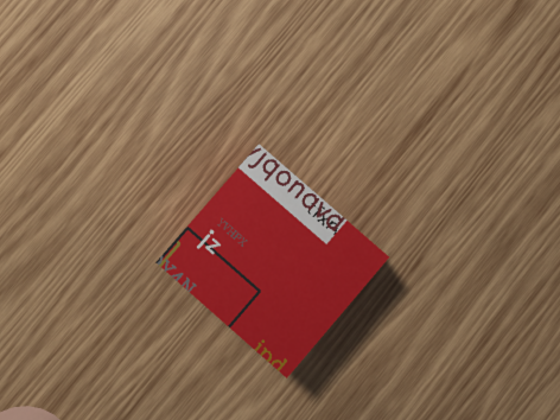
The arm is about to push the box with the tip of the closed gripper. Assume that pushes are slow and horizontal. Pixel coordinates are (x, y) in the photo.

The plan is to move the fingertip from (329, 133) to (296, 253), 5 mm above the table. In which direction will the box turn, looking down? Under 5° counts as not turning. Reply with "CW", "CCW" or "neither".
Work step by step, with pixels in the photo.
In the photo, it goes mostly down.
The center of mass is at (274, 253).
The push's line passes right of the center of mass.
Pushing down, right of the center of mass, turns it clockwise.
Answer: CW
